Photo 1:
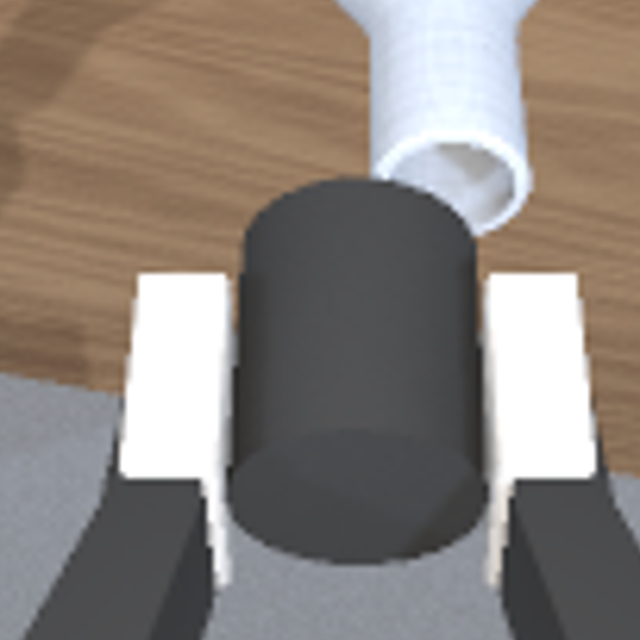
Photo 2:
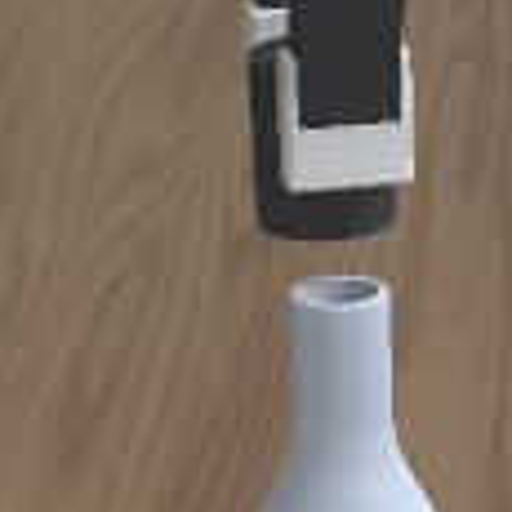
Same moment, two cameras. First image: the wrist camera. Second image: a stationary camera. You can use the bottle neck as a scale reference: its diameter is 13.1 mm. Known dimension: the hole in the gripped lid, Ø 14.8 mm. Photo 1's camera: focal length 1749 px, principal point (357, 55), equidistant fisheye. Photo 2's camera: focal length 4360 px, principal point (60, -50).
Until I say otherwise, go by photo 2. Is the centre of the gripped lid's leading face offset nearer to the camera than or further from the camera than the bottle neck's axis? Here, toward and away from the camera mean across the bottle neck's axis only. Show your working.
Photo 2: leading end at (327, 219), bottle neck at (339, 290)
Photo 1: leading end at (359, 253), bottle neck at (451, 188)
Let g be the gap along the axis, d the offset away from photo 2's camera, and s the offset to the right in photo 2
s ≈ -1.2 mm
In photo 2 it looks 9.4 mm out along the axis: 0.94 g + 0.33 d = 9.4
In photo 1 it looks -7.6 mm across the axis (right is positive): -0.97 d + 0.26 s = -7.6
Solving: g = 7.4 mm, d = 7.5 mm
Final answer: Further
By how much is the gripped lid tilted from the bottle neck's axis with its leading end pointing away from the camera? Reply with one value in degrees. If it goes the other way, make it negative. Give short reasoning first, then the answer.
Leading end at (327, 219)
10 mm back along its center line: (323, 148)
If it were straight, that would be at (325, 148)
The difference has a component of 0.1 px further from the camera
At about 2.24 px/mm, that's 0.1 / 2.24 = 0.0 mm
Its tail end leans asin(0.0 / 10) = 0° that way
Final answer: 0
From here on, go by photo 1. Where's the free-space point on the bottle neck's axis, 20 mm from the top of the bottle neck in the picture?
(460, 379)
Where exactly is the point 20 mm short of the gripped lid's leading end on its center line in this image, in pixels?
(357, 462)
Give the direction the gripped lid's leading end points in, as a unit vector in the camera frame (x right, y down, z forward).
[0.01, -0.69, 0.72]
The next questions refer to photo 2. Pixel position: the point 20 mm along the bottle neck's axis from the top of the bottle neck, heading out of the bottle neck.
(334, 145)
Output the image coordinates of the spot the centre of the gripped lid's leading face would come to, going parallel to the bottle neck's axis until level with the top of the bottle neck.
(329, 272)
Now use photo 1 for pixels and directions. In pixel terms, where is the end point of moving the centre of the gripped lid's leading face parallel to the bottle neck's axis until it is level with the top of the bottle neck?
(359, 186)
